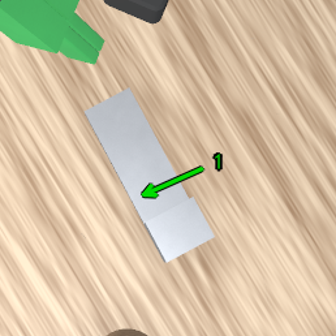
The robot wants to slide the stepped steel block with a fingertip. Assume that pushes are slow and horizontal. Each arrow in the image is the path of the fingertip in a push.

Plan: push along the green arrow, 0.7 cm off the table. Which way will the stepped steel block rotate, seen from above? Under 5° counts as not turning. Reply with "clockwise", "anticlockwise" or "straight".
anticlockwise
